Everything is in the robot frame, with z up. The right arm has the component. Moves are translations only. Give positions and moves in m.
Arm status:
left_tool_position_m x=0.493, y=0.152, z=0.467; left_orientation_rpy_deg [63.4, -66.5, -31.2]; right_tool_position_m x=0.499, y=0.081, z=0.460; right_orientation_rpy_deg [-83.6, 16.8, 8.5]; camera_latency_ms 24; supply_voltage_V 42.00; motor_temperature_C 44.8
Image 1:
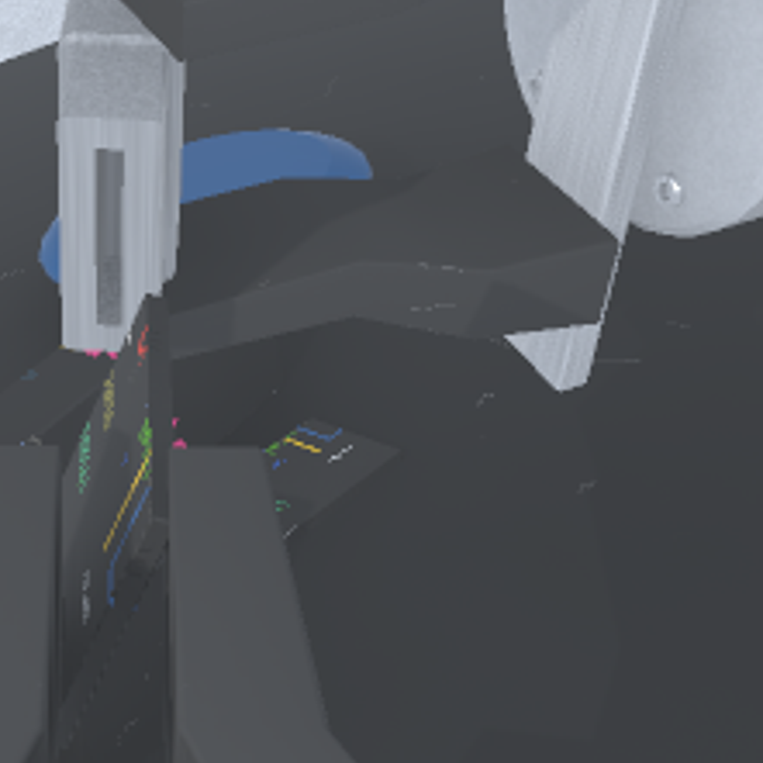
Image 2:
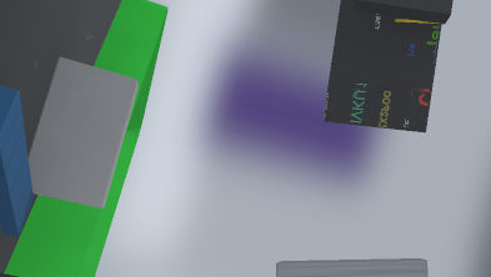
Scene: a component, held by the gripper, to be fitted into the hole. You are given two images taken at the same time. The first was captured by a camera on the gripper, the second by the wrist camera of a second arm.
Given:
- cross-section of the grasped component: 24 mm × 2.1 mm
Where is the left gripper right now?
x=0.493, y=0.152, z=0.467

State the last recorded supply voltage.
42.00 V
